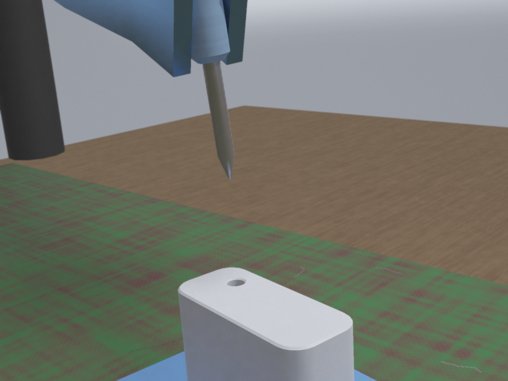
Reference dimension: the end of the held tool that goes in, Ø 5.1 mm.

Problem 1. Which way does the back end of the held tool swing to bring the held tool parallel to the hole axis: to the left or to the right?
Right

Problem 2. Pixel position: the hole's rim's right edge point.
(244, 281)

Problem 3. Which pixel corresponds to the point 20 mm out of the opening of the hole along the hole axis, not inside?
(231, 221)

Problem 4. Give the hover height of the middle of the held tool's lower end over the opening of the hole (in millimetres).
33 mm

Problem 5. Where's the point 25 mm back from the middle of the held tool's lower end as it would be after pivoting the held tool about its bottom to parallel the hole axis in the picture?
(223, 95)

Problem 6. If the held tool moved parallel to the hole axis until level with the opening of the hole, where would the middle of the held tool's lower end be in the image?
(238, 282)

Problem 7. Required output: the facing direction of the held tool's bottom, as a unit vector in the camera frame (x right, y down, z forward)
[0.14, 0.93, 0.33]

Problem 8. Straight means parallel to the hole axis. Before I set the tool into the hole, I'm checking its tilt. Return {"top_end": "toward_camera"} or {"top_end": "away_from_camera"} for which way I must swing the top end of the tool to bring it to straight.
{"top_end": "away_from_camera"}

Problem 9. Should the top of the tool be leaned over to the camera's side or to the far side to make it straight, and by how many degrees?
To the far side, 3 degrees.

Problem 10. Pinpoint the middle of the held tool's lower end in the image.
(230, 179)

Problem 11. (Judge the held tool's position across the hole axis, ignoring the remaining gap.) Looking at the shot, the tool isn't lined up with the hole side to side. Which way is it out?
Right

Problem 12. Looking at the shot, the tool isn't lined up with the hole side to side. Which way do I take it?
Left

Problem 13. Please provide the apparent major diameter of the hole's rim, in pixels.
18 px

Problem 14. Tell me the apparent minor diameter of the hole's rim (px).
7 px
